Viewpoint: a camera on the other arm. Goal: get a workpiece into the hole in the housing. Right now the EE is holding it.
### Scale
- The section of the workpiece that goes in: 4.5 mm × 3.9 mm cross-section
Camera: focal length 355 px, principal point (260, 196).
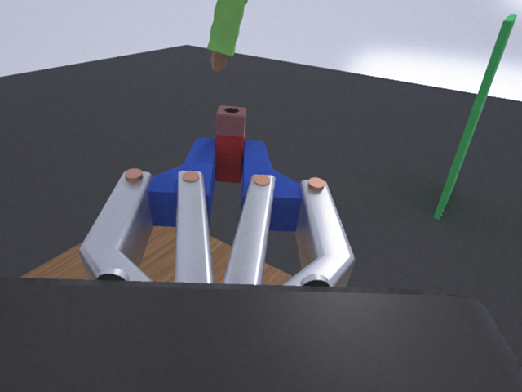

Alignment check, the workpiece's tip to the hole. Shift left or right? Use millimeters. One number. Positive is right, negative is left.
4.8
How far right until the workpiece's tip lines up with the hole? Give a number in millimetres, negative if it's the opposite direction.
4.8
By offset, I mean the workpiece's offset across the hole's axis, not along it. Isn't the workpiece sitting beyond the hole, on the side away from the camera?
No
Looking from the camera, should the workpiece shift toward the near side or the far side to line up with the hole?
Far side
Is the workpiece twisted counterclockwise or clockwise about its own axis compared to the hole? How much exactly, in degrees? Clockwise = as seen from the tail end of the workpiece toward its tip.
Hard to tell from this view: probably between 25° clockwise and 5° counterclockwise. I'd look again from closer, or from another side.
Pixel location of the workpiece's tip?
(216, 70)
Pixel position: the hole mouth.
(231, 110)
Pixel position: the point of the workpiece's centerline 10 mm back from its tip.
(224, 34)
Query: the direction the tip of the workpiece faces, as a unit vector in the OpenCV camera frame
[-0.28, 0.80, 0.52]
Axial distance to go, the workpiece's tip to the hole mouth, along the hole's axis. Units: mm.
12.2 mm
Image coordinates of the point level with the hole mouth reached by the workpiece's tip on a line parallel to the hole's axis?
(216, 111)
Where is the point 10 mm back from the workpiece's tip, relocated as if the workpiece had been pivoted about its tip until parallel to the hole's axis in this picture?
(217, 33)
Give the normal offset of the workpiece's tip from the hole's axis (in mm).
5.1
